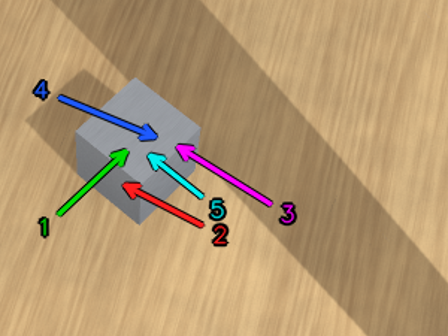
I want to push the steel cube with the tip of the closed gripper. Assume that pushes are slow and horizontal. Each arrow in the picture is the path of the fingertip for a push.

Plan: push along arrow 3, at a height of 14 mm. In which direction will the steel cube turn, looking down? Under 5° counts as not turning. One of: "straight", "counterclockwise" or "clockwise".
counterclockwise
